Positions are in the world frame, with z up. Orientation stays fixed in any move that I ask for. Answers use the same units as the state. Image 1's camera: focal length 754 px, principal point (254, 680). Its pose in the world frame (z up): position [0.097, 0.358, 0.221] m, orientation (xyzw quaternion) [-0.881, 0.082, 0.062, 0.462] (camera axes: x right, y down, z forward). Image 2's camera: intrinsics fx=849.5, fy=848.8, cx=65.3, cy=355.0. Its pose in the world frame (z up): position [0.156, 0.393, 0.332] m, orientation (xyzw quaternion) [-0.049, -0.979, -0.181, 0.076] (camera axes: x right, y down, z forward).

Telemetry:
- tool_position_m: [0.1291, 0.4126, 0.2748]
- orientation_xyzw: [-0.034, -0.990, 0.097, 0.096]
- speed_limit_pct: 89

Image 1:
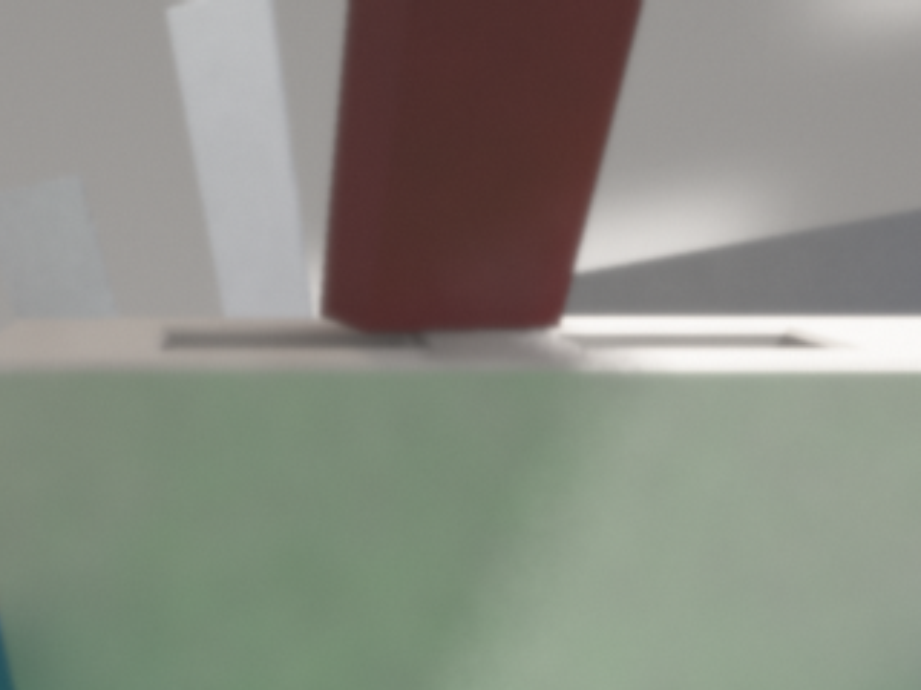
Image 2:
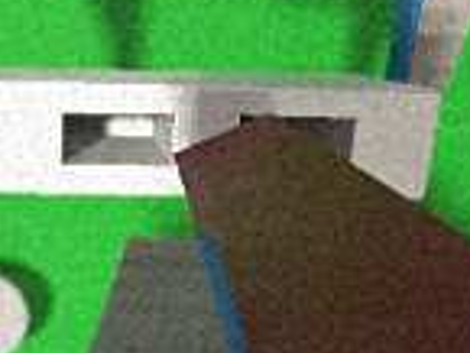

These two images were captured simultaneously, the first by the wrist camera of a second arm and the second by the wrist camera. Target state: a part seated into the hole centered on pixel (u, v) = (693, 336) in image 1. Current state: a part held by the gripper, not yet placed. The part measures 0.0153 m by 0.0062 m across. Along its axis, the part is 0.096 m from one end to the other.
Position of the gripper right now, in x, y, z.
[0.1291, 0.4126, 0.2748]
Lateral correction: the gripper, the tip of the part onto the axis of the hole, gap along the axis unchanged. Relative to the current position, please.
[0.0160, -0.0029, -0.0030]
